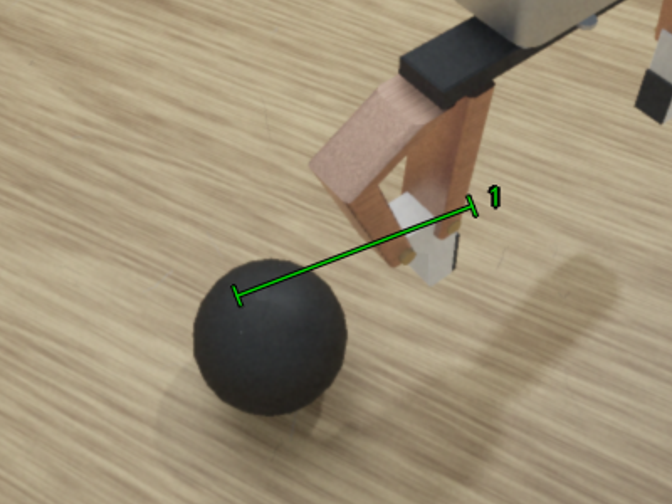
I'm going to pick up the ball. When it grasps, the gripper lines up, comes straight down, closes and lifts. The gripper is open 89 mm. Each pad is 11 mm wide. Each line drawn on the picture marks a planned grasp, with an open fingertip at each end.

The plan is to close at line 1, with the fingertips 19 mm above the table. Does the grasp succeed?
No.
